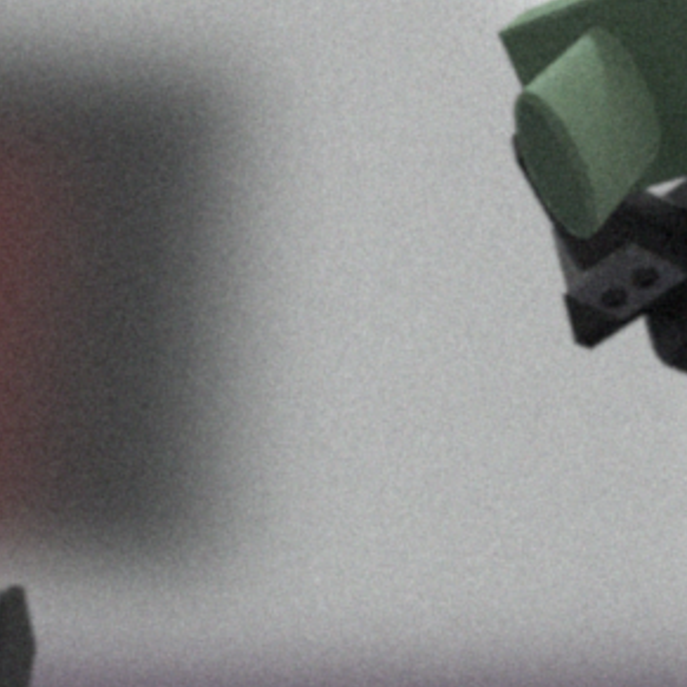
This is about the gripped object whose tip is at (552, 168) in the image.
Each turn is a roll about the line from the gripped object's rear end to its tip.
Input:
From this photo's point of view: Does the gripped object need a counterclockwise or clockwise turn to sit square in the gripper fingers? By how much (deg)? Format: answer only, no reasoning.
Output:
17 deg counterclockwise
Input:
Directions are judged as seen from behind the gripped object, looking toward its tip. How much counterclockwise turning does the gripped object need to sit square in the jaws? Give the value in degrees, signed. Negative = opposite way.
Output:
-17
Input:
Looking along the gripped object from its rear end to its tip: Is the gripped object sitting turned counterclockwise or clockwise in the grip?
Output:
Counterclockwise
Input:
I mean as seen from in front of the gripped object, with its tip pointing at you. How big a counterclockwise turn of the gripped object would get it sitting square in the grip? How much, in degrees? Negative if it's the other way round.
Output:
17
